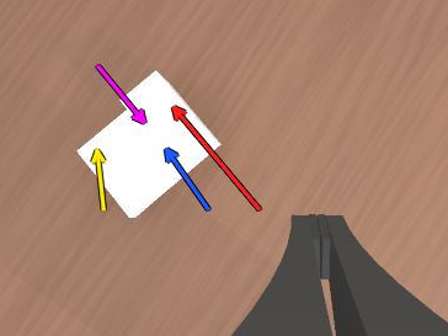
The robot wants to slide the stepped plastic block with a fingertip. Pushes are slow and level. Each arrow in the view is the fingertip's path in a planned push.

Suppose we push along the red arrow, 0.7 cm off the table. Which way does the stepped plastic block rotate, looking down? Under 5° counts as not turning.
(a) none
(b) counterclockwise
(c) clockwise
b
